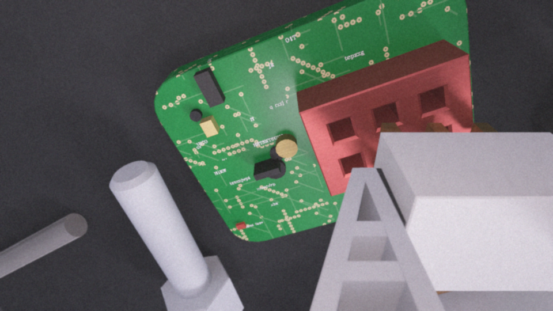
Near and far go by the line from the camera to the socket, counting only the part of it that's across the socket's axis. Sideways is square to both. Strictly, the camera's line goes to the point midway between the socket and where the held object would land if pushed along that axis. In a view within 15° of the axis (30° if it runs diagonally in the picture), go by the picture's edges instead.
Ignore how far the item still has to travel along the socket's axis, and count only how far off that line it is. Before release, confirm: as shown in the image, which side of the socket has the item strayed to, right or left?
Right

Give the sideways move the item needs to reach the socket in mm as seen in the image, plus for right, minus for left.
-6 mm

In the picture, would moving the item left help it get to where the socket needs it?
Yes

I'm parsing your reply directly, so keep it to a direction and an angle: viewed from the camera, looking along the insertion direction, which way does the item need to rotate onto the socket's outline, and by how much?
counterclockwise 21°

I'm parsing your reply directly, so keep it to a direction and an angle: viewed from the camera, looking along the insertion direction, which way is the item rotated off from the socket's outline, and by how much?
clockwise 21°

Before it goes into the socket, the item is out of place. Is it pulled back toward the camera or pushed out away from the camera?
Pushed out

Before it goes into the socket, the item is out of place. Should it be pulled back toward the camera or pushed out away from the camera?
Pulled back

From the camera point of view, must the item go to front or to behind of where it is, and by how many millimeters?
To front, 9 mm
